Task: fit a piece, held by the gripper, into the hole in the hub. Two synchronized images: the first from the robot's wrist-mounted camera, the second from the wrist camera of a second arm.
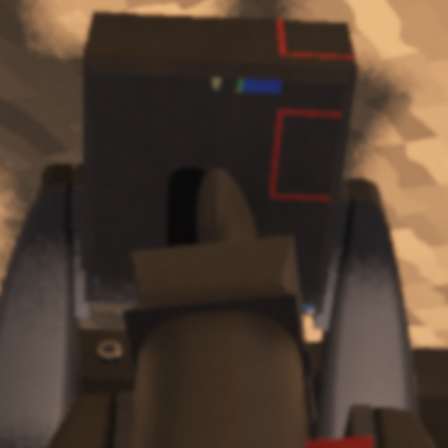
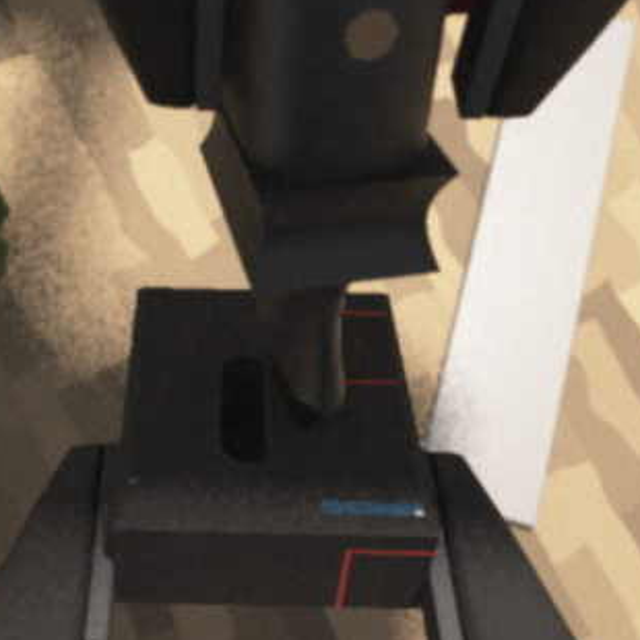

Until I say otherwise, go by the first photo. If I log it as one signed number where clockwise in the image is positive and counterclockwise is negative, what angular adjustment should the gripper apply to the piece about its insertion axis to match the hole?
12°
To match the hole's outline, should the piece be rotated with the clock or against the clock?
with
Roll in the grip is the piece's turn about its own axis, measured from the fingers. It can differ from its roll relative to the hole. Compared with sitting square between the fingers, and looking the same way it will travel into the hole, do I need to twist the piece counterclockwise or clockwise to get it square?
clockwise
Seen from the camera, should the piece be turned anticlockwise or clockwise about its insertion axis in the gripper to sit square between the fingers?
Clockwise
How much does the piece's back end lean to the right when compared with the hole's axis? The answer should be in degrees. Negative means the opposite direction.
-1
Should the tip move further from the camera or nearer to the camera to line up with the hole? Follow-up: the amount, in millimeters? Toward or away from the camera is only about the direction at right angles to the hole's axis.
further, 1.6 mm
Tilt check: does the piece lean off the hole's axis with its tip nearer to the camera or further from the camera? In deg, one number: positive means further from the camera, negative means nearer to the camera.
+1
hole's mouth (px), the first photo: x=187, y=219
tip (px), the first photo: x=230, y=212
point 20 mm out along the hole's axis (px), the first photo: x=183, y=307
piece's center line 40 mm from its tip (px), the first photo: x=225, y=405
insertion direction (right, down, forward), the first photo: [0.06, -0.56, 0.83]
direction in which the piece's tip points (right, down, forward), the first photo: [0.08, -0.54, 0.84]
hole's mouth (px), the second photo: x=245, y=406
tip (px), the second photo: x=293, y=395
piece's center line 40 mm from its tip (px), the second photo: x=316, y=103
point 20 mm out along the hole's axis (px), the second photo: x=253, y=280
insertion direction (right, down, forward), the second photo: [-0.02, 0.77, 0.64]
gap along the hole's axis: 0.3 mm
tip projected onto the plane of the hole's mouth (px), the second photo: x=293, y=396
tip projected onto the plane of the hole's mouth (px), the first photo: x=230, y=211
